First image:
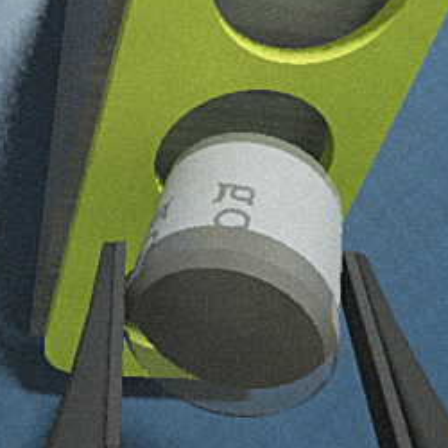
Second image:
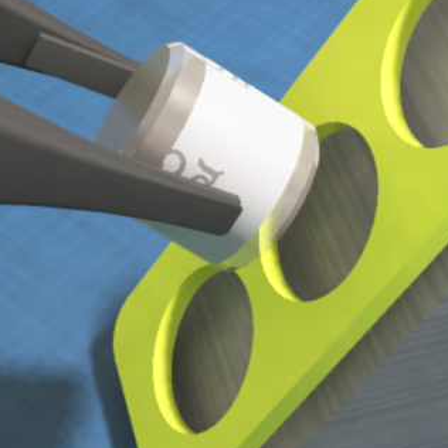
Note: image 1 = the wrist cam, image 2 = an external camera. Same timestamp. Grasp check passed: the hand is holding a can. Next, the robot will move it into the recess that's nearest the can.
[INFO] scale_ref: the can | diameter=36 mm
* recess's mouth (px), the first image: [245, 161]
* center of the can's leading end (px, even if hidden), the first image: [252, 201]
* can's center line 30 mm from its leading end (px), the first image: [230, 313]
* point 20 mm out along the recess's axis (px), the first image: [265, 233]
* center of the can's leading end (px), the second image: [272, 201]
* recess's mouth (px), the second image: [315, 210]
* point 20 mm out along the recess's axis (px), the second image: [240, 189]
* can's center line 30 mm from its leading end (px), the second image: [154, 129]
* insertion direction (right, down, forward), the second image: [0.82, 0.25, 0.51]
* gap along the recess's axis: 10.8 mm
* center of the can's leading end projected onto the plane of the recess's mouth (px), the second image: [312, 212]
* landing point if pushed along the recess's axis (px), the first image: [242, 165]

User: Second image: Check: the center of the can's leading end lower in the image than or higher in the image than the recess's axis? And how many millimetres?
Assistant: lower, 0.5 mm

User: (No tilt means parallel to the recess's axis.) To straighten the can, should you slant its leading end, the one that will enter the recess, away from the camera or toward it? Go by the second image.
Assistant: away

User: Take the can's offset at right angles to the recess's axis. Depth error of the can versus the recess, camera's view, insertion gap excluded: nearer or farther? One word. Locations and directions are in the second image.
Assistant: farther

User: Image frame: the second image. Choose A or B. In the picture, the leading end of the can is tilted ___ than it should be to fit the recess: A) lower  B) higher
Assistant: A

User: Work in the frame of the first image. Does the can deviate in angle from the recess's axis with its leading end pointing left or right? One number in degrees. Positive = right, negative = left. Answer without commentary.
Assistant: 16
